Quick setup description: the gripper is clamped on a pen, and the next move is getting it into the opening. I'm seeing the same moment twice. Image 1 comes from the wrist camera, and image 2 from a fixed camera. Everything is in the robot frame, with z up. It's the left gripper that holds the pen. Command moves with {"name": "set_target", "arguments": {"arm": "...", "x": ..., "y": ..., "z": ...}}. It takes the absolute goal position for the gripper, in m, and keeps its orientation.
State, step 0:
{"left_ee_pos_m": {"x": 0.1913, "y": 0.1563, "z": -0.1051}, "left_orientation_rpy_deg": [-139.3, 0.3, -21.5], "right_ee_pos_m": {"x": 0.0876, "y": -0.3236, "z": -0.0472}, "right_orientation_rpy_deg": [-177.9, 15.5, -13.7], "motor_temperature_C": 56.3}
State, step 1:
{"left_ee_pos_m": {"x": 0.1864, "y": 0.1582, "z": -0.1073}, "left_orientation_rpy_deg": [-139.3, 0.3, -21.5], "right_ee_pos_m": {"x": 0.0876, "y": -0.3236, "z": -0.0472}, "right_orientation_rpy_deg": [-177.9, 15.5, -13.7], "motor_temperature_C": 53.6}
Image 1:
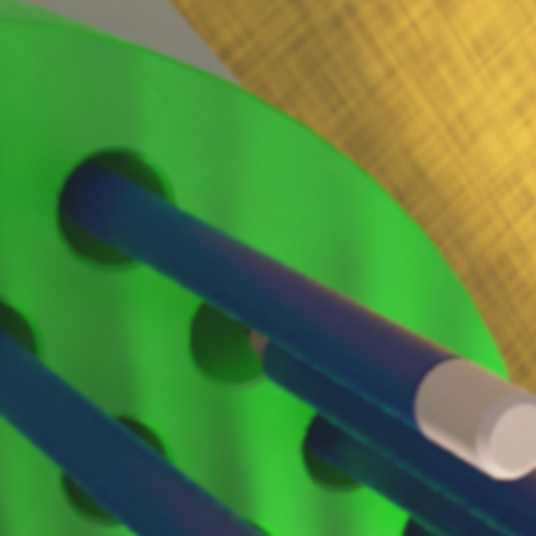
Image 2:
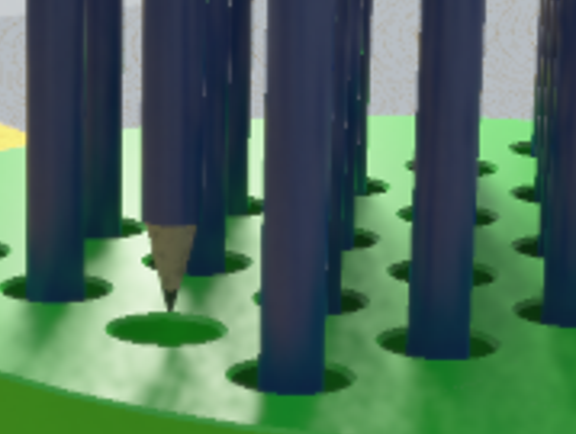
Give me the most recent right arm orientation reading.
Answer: [-177.9, 15.5, -13.7]

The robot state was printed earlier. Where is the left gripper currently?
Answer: {"x": 0.1864, "y": 0.1582, "z": -0.1073}

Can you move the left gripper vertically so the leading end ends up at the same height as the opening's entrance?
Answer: {"name": "set_target", "arguments": {"arm": "left", "x": 0.1864, "y": 0.1582, "z": -0.1107}}
